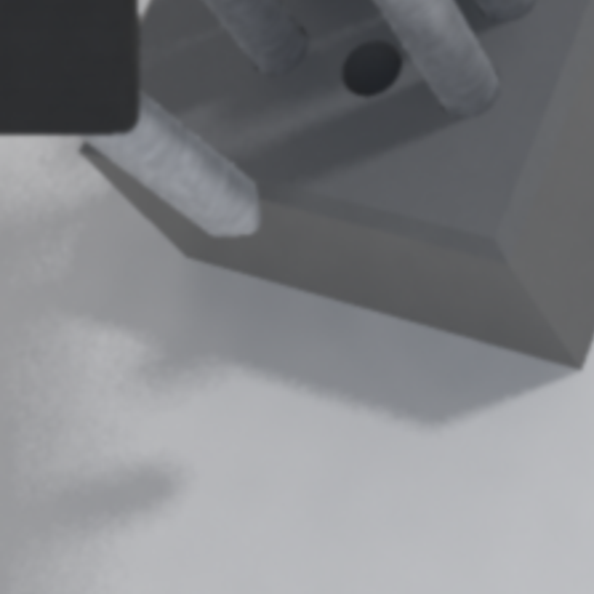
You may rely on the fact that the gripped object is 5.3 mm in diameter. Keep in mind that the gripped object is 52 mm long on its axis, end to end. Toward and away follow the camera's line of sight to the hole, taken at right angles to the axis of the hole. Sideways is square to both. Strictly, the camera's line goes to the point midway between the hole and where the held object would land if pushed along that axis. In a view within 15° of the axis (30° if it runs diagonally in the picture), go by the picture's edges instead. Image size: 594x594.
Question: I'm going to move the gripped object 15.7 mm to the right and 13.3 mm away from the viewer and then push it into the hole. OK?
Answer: Not yet. Tilt the gripped object's tail end 7° to the right and 8° toward the viewer, pivoting on its lower end. Then make that move, and guide it straight in.
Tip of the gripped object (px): [250, 222]
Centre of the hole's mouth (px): [371, 68]
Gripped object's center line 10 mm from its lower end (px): [178, 166]
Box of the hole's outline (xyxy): [341, 40, 401, 96]
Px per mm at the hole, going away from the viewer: 9.5
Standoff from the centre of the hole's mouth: 13.1 mm
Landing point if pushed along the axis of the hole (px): [308, 285]
